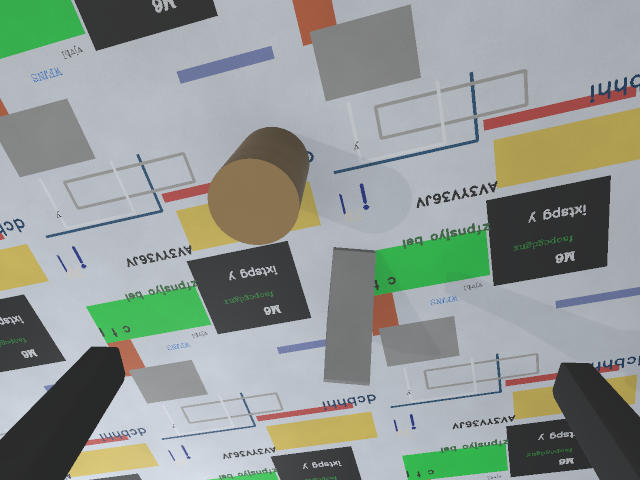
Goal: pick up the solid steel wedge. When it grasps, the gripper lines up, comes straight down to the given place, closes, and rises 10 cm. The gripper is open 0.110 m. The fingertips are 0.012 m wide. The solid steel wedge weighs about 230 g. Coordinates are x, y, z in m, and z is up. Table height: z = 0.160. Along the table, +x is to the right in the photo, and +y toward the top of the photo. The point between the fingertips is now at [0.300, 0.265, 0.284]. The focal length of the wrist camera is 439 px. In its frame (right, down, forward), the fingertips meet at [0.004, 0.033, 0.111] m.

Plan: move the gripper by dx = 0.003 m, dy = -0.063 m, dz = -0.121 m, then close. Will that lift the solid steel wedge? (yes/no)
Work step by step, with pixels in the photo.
Open fingertips: [245, 301] and [441, 307]
Their height above the table: 0.003 m
Way in: clear.
The fingers overlap it by 0.037 m from their tips.
Width at the pads: 0.022 m
Once gripped, the pads press on it head-on.
Weight: about 230 g
Center of mass: [349, 316], 0.002 m horizontally from the middle of where it's gripped
The pads can hold that.
Answer: yes

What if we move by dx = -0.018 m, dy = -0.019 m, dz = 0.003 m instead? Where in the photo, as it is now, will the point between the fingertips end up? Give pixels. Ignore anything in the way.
[266, 429]

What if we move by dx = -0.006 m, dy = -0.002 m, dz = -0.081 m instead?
[324, 236]

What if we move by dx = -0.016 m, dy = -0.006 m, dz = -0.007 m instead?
[275, 366]

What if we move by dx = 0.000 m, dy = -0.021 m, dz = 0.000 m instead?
[333, 427]
